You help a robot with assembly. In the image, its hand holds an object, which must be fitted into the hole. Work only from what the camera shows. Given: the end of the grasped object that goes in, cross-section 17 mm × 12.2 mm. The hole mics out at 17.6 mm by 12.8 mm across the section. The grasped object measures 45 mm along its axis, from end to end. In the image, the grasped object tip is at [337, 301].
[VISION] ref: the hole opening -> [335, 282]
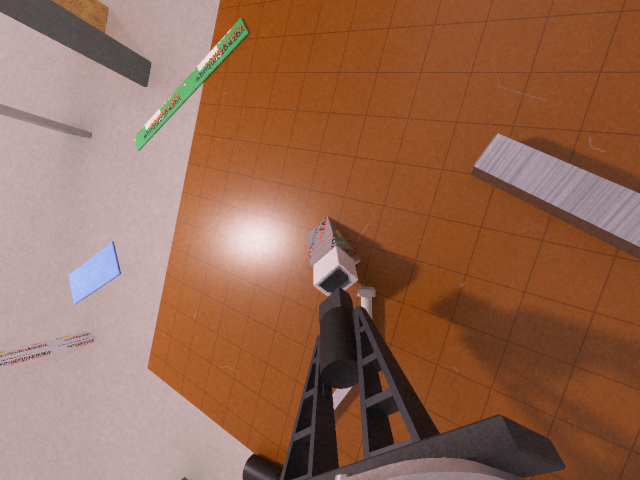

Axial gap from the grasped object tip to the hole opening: 18 mm

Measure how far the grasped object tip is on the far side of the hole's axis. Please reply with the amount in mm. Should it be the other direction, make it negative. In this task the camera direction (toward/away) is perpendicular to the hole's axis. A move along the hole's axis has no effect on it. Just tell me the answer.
-1

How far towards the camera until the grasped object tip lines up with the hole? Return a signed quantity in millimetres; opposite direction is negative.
-1
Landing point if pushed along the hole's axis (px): [334, 281]

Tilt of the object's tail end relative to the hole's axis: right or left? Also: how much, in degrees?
1.6° left
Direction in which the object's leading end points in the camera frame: [0.01, -0.46, 0.89]

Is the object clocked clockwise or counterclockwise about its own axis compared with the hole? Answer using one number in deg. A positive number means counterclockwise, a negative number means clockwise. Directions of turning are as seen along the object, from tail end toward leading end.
+5.3
